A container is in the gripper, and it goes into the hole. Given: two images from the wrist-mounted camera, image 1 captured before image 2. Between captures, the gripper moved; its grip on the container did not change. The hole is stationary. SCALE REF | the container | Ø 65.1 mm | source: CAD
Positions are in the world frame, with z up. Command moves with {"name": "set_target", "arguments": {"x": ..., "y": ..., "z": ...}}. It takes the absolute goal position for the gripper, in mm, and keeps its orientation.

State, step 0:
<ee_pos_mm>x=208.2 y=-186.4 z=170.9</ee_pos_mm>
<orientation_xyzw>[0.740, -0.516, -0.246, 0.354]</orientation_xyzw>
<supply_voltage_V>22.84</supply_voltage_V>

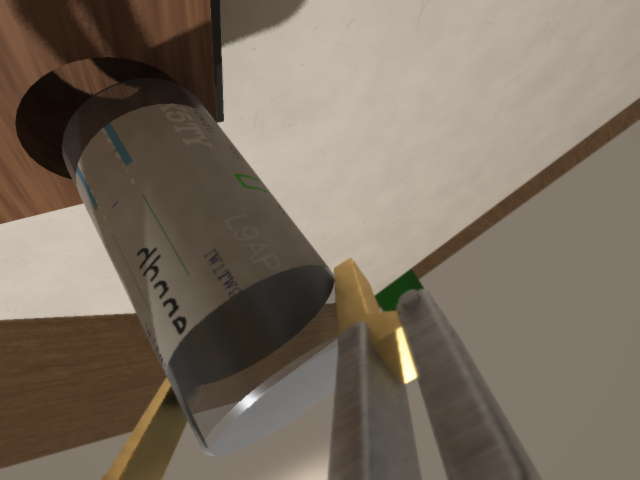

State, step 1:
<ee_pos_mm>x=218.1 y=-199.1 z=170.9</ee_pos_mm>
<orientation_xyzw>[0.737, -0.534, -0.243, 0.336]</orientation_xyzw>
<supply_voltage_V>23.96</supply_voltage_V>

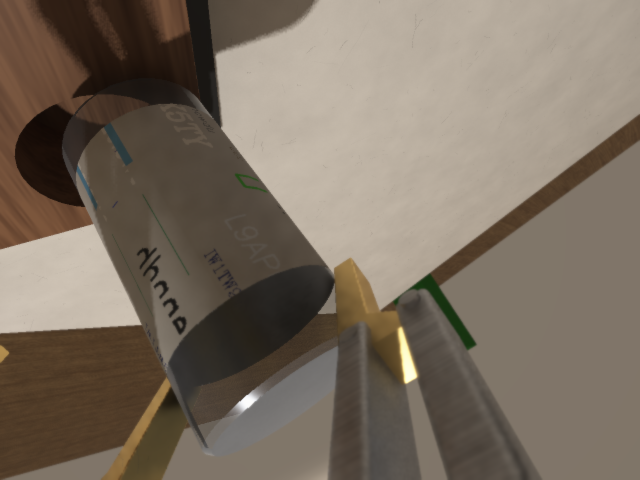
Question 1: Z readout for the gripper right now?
170.9

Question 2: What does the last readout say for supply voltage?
23.96 V
